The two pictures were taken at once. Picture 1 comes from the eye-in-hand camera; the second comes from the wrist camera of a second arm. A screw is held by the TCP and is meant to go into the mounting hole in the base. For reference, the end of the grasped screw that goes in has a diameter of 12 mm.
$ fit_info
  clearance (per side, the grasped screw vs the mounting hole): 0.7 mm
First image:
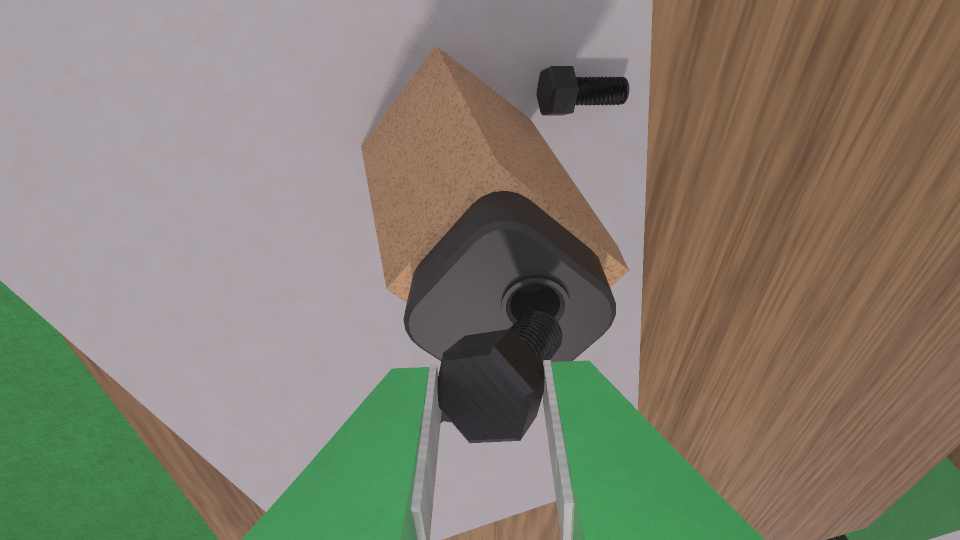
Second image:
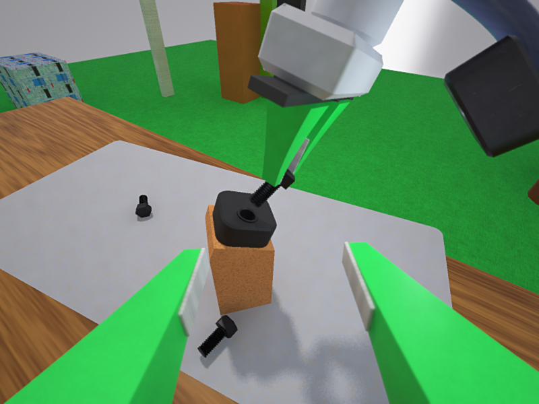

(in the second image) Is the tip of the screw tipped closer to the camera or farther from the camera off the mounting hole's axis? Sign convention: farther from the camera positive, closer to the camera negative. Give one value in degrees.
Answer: -17
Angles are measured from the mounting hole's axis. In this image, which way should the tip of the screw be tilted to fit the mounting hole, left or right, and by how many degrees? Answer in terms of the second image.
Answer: Right, 23 degrees
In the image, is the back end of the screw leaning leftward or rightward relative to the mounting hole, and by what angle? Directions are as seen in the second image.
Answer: Rightward, 23°
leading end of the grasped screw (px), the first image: (539, 333)
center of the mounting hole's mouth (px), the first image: (535, 307)
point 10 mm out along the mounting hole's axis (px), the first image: (538, 329)
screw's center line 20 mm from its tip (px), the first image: (510, 364)
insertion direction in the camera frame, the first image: [0.01, -0.50, 0.87]
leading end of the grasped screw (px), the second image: (254, 202)
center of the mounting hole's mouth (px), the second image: (248, 213)
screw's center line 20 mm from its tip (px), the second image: (271, 185)
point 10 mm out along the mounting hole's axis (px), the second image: (251, 204)
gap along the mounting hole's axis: 12.9 mm
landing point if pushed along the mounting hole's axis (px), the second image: (249, 214)
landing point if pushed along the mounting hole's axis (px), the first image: (535, 304)
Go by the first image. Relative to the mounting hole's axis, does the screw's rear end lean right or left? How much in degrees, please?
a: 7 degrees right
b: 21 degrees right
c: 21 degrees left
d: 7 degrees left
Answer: c
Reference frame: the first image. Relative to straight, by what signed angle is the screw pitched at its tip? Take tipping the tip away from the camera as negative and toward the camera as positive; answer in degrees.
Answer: -19°
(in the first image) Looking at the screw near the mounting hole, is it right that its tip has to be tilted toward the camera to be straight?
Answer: Yes
